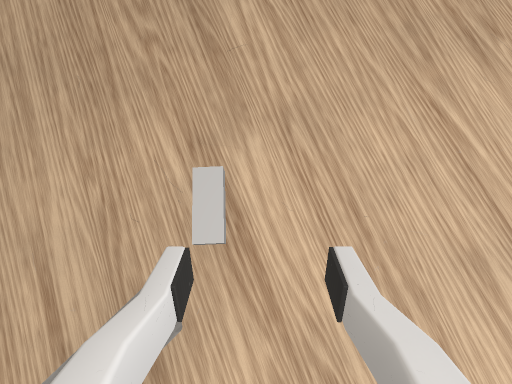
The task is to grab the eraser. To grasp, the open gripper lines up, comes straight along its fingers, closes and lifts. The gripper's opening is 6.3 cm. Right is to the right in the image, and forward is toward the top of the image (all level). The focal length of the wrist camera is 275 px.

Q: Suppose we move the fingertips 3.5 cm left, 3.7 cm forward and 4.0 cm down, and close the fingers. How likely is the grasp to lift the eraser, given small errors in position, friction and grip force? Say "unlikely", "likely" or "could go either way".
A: could go either way

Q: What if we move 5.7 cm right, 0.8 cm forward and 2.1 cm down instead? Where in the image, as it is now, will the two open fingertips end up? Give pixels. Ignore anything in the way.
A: (306, 247) and (421, 247)

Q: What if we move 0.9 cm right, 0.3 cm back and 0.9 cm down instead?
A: (213, 270) and (340, 269)

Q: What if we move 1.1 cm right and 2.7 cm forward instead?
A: (217, 207) and (345, 207)
